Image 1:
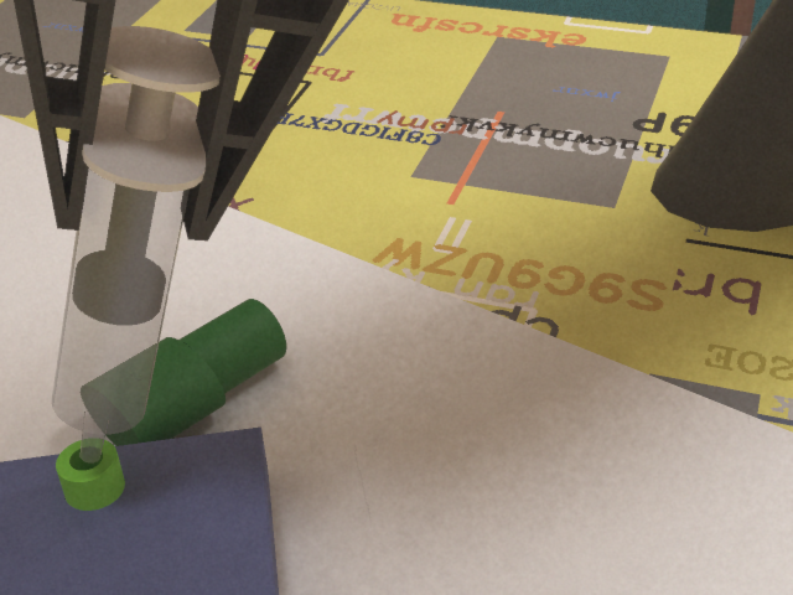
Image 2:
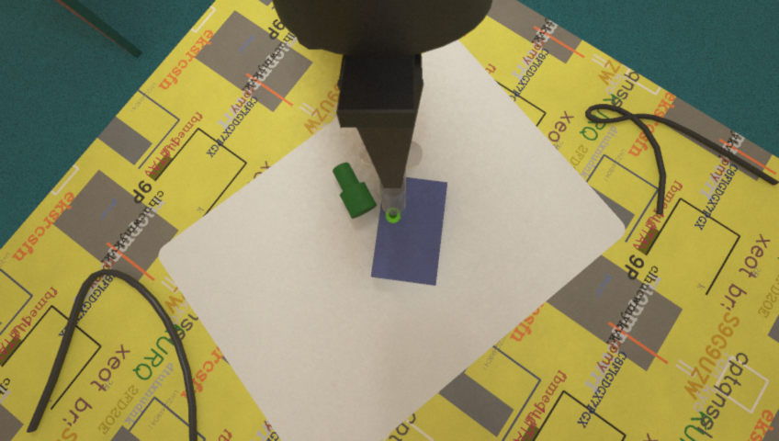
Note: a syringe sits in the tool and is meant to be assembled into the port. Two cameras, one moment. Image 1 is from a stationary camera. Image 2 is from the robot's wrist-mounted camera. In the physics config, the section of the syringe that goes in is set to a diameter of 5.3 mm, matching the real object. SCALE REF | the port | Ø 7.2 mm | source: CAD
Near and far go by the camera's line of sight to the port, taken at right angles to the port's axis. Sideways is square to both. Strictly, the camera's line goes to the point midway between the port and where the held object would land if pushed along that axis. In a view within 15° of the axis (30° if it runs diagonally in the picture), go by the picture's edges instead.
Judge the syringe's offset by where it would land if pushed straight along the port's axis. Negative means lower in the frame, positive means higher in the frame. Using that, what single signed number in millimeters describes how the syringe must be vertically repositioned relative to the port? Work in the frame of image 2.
-1.0 mm
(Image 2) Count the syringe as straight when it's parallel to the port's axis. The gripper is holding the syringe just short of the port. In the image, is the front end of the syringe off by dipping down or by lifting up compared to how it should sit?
down
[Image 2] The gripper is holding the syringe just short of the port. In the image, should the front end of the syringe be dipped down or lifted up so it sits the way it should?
up
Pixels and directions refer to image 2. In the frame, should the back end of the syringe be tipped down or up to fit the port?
down
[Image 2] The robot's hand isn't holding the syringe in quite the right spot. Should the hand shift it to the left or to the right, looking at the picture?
It should shift it to the left.
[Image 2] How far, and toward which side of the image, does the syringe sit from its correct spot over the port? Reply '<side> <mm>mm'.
right 1.1mm
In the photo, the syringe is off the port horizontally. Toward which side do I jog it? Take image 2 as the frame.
The left side
